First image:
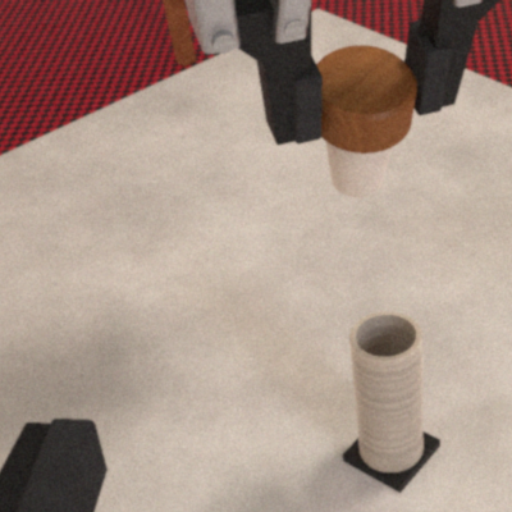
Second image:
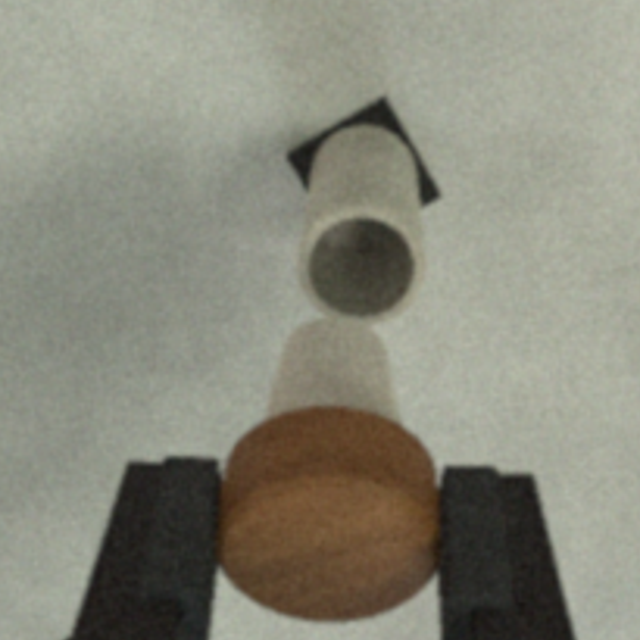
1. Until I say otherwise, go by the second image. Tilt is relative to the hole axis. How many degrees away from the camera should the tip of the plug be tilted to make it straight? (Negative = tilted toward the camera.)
16°
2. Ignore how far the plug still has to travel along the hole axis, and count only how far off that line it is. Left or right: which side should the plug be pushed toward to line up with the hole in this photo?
right
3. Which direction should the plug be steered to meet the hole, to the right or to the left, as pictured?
It should be steered to the right.
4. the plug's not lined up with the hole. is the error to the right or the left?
to the left
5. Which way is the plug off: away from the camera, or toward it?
toward
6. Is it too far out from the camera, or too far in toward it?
Too far in toward the camera, 8 mm.
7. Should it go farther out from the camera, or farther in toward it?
Farther out from the camera, 8 mm.
